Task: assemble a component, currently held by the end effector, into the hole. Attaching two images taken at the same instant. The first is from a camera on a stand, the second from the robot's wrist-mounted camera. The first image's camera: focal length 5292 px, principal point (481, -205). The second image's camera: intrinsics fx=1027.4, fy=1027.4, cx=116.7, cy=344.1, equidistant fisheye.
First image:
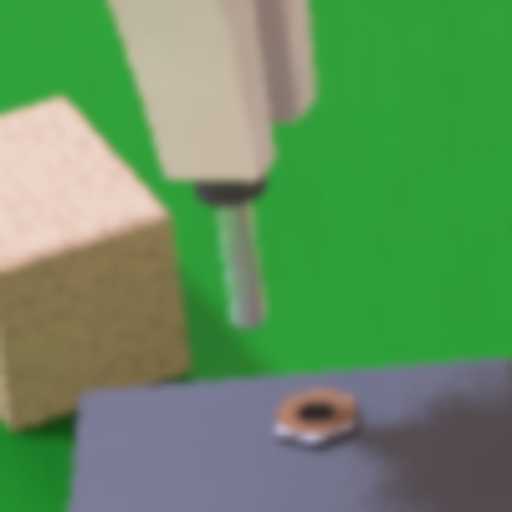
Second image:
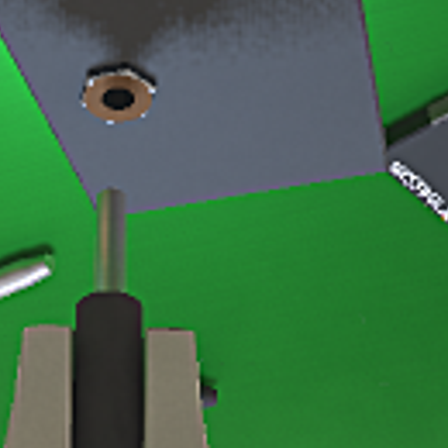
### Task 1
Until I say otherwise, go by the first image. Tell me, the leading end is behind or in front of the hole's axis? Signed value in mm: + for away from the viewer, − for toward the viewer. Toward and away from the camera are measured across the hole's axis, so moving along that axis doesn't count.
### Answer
+3.3

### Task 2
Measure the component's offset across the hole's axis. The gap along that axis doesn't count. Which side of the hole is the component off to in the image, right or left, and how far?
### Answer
Left, 6.3 mm

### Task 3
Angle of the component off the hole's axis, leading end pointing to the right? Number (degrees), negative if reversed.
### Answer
+1
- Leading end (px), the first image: (250, 322)
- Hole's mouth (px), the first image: (316, 412)
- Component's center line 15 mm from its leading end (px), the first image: (234, 210)
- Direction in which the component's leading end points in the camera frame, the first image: [0.10, 0.89, 0.44]
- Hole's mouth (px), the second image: (118, 98)
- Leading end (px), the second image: (111, 194)
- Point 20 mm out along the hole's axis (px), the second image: (115, 214)
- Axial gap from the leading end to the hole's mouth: 11.1 mm
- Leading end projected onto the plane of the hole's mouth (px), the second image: (113, 132)
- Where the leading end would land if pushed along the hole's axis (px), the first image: (260, 403)

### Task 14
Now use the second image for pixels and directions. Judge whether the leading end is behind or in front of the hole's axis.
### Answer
Behind

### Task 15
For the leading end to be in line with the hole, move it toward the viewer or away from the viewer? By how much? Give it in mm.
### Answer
Toward, 7.0 mm
